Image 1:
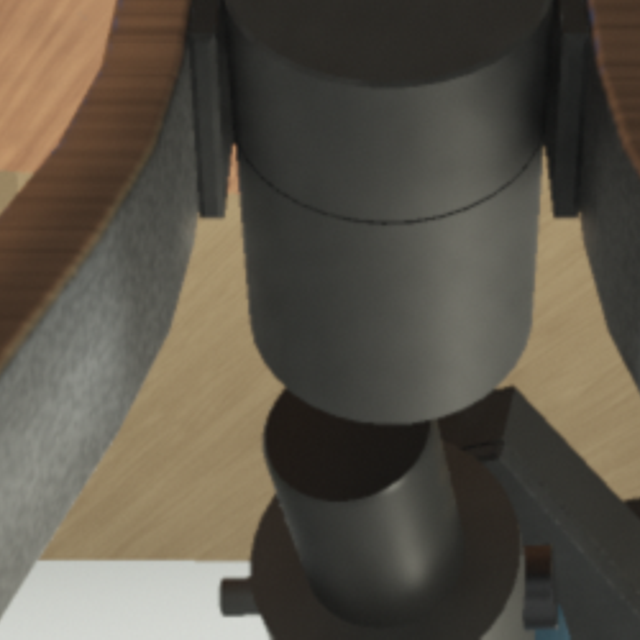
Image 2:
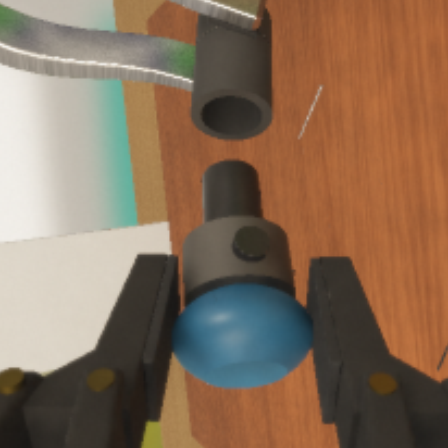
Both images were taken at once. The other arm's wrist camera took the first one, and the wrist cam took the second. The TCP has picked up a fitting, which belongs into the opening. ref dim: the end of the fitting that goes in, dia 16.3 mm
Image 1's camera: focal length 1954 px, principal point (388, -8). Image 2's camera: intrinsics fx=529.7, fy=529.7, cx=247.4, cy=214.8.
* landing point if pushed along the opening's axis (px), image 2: (231, 125)
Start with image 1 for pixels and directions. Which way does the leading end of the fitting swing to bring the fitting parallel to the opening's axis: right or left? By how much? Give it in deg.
right, 8.2°
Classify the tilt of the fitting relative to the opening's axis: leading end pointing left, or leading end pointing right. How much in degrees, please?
left, 8.2°
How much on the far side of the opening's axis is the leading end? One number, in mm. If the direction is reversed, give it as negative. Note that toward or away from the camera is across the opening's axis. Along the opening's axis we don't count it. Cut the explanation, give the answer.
1.1
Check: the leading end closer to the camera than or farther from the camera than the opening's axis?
farther
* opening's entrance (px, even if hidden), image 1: (391, 307)
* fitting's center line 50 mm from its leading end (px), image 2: (243, 344)
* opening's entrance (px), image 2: (231, 116)
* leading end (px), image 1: (347, 426)
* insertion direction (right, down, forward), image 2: [0.01, -0.89, 0.46]
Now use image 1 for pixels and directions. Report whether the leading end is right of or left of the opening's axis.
left
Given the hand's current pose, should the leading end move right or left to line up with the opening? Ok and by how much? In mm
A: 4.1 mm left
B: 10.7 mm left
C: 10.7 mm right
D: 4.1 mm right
D
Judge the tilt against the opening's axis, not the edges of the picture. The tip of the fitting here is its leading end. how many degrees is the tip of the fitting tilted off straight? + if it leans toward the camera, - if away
+3.3°
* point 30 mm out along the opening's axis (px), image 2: (228, 205)
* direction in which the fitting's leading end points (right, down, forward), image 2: [-0.08, -0.82, 0.56]
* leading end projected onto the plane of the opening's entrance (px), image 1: (342, 297)
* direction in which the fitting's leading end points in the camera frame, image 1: [-0.15, -0.70, -0.70]
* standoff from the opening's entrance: 18.4 mm
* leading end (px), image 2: (230, 177)
